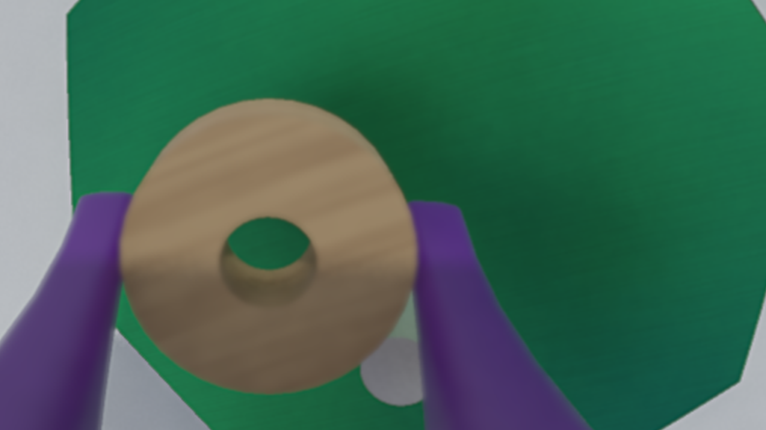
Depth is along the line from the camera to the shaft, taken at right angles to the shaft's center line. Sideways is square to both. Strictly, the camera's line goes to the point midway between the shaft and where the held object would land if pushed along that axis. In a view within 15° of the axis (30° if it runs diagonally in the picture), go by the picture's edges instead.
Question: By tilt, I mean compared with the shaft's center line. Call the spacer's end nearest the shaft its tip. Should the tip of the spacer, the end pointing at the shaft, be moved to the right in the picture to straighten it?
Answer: Yes
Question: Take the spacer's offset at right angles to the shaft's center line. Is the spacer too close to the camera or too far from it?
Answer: Too close
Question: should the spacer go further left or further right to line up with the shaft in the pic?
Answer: further right
